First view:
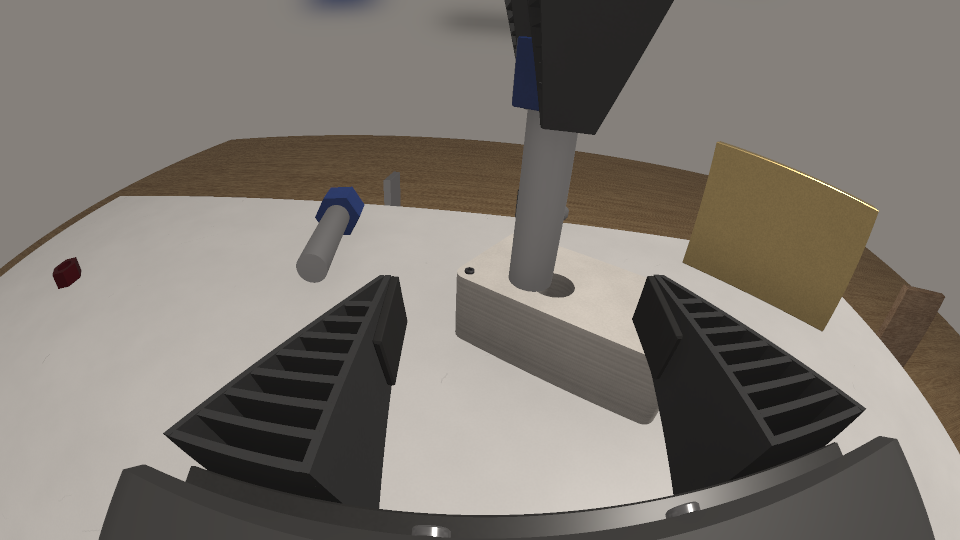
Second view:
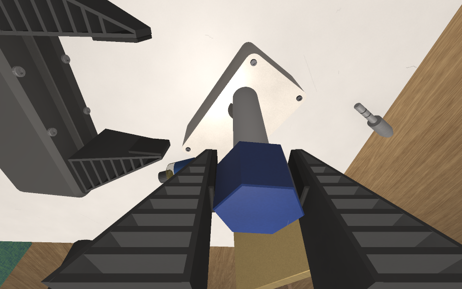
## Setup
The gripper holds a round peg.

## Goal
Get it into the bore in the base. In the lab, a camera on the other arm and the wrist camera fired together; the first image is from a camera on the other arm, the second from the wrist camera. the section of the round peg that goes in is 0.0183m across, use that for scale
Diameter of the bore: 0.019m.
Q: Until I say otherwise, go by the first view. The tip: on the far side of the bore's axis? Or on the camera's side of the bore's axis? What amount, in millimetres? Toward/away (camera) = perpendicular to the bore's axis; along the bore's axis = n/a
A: Far side, 0.6 mm

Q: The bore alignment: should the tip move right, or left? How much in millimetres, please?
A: Right, 9.8 mm

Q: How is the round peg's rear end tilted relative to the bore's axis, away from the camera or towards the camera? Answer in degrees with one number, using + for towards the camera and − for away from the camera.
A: +2

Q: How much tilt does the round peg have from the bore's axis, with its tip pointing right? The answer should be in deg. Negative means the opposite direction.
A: 0
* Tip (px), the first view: [530, 278]
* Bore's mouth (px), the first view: [552, 284]
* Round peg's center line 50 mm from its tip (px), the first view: [547, 163]
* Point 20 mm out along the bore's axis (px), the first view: [560, 242]
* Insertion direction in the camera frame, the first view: [-0.07, 0.86, 0.51]
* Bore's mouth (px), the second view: [240, 110]
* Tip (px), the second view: [245, 98]
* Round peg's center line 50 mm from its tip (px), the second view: [250, 140]
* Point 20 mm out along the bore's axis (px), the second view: [242, 124]
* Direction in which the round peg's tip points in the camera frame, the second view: [0.00, -0.62, 0.78]
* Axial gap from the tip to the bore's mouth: 0.5 mm
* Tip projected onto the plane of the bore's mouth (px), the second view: [245, 98]
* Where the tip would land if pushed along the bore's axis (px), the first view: [529, 279]

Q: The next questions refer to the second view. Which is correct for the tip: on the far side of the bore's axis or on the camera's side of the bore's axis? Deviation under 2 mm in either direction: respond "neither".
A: Camera's side

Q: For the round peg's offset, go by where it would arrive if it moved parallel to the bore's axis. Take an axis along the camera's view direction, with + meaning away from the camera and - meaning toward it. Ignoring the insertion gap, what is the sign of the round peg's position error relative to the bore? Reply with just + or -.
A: -
